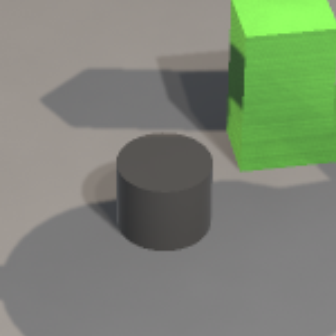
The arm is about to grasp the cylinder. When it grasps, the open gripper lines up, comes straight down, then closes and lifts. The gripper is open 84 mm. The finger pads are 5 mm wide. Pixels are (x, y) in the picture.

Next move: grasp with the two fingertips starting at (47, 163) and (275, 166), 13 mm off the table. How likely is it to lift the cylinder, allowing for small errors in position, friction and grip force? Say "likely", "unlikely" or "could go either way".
unlikely
